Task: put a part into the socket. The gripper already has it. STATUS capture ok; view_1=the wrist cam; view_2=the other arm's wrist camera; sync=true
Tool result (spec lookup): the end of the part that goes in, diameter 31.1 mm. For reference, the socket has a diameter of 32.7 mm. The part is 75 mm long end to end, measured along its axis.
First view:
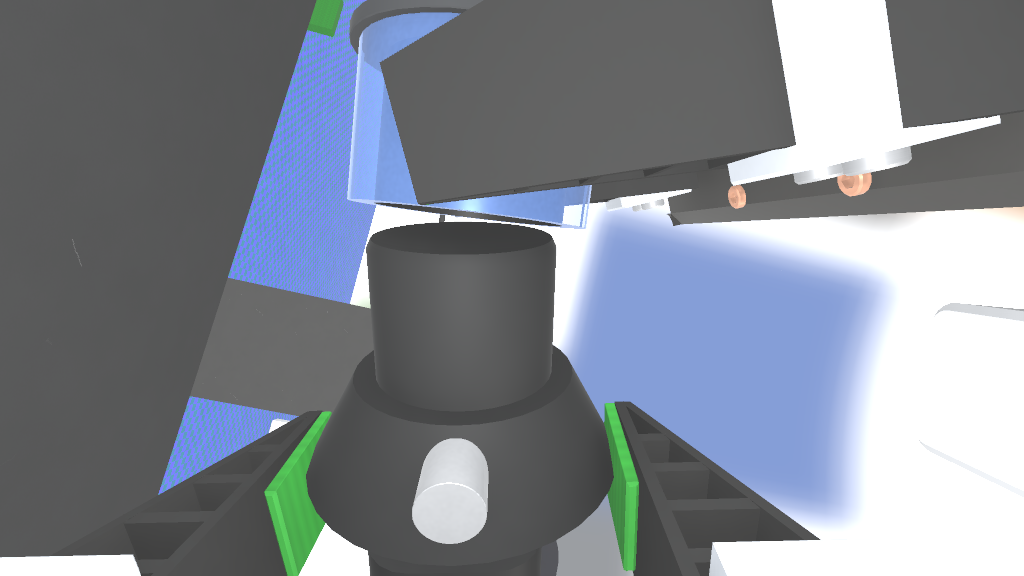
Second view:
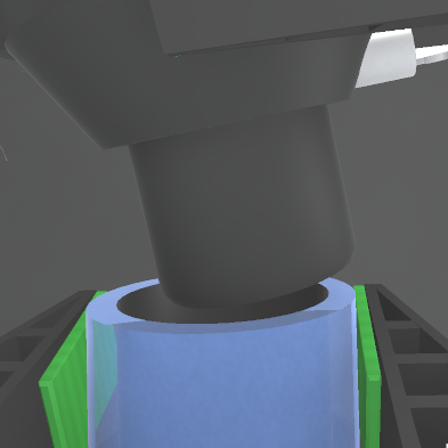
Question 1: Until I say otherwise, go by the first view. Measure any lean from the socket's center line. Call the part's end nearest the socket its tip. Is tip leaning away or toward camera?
toward
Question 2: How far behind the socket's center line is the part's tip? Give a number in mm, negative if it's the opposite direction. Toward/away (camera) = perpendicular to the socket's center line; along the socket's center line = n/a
-5.7
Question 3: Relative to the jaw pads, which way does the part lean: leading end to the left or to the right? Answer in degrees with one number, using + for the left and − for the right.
-3.7
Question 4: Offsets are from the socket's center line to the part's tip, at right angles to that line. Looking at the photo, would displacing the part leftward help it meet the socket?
No
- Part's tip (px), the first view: (463, 235)
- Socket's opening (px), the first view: (470, 215)
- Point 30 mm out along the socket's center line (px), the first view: (452, 378)
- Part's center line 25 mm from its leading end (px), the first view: (465, 371)
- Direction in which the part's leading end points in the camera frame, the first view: [0.02, -0.96, -0.29]
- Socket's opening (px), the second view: (225, 294)
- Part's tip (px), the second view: (261, 270)
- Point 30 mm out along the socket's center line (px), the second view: (221, 105)
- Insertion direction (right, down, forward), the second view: [0.03, 1.00, -0.02]
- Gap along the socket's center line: 3.6 mm
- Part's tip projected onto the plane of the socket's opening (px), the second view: (261, 293)
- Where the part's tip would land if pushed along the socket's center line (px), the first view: (465, 213)
